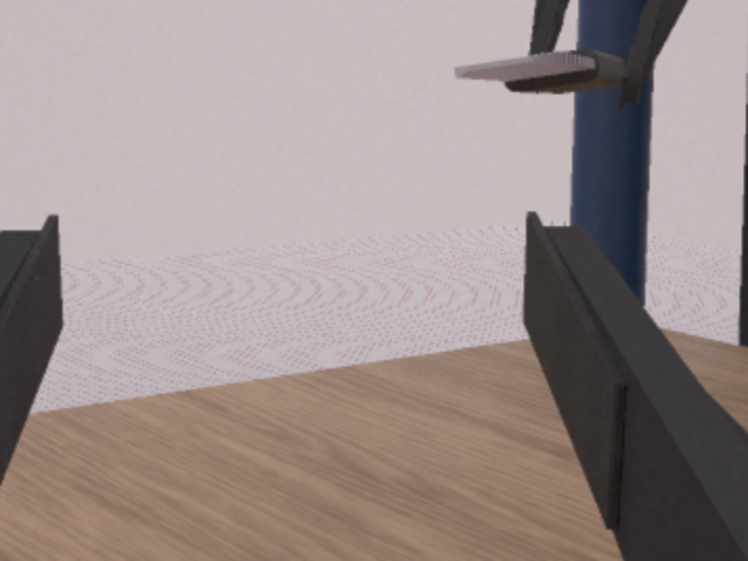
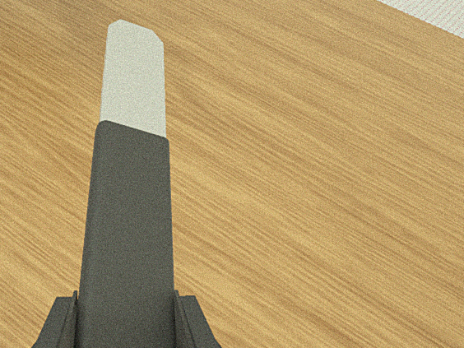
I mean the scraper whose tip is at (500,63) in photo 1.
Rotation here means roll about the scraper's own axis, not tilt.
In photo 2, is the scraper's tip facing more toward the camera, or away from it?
away
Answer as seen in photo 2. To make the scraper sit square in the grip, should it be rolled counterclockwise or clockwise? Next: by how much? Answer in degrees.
counterclockwise, 19°
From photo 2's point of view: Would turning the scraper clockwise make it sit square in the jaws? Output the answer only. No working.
no
